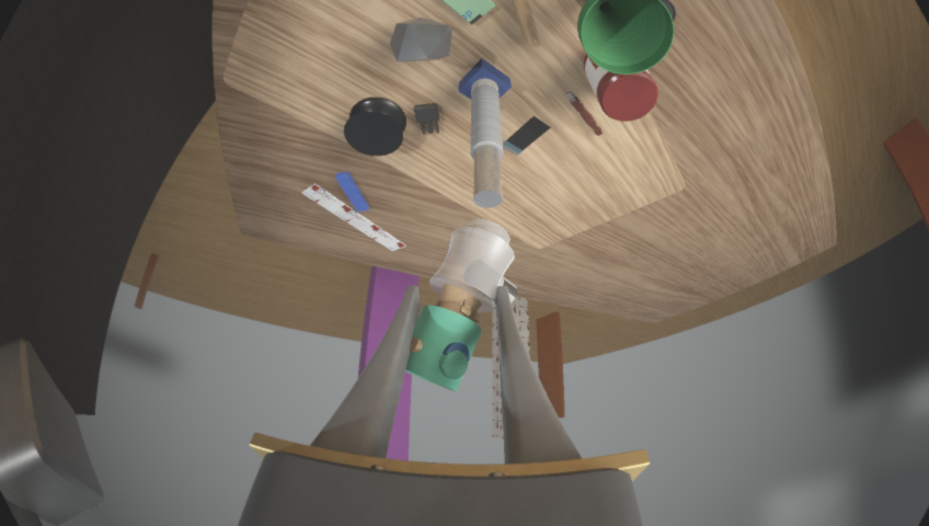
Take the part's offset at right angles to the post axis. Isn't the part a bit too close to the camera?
No

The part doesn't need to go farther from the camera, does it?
No, it doesn't.

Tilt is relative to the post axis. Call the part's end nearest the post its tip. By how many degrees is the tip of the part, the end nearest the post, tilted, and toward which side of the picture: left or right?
20° to the right
